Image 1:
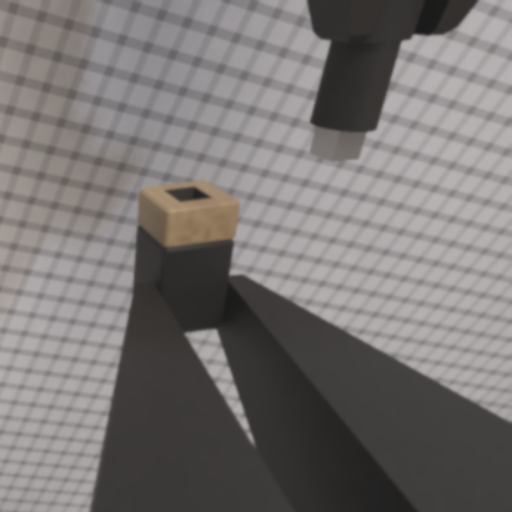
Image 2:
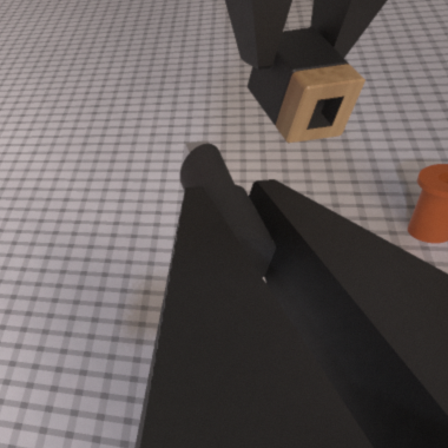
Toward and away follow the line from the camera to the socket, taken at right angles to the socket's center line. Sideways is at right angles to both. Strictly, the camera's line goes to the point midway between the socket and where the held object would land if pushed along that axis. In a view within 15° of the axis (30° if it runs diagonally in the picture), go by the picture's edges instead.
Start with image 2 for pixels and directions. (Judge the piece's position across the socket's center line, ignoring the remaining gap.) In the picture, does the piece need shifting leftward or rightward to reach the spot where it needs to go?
It needs shifting rightward.

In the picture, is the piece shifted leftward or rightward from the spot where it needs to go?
It's shifted leftward.

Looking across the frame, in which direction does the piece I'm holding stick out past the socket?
To the left.

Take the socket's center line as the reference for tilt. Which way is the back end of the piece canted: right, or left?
It's canted left.

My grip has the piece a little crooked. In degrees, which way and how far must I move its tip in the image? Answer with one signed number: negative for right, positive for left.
2°

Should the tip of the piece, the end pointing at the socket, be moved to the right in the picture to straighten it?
No
